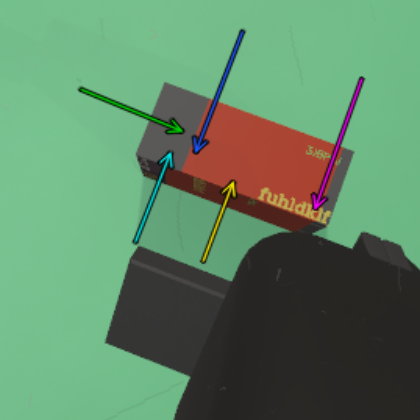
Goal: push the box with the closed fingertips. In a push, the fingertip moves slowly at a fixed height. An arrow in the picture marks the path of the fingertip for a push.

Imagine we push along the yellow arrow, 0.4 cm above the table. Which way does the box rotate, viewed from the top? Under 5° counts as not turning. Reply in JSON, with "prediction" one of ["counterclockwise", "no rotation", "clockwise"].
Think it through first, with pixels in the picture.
The push goes from (203, 261) to (232, 182).
In the picture, it goes mostly up.
The center of mass is at (240, 164). Projected to the push's height, it's at (236, 172).
The push's line passes through the center of mass.
Pushing up, through the center of mass, slides it with almost no turn.
Answer: {"prediction": "no rotation"}
